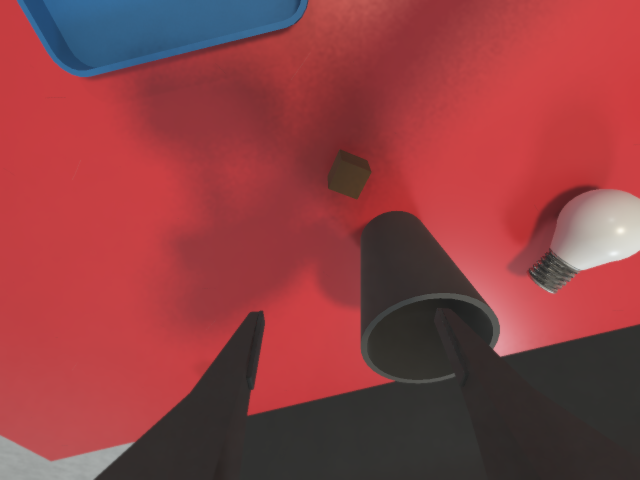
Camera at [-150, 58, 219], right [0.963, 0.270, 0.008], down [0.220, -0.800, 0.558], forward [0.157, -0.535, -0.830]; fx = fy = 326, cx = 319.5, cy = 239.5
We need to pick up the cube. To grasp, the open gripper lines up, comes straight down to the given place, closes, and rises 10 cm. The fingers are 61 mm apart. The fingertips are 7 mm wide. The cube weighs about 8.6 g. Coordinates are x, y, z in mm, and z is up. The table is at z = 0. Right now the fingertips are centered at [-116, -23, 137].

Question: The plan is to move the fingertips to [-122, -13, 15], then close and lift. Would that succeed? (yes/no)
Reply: no

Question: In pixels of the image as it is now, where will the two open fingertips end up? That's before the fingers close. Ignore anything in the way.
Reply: [283, 162] and [377, 161]

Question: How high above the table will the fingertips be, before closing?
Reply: 15 mm
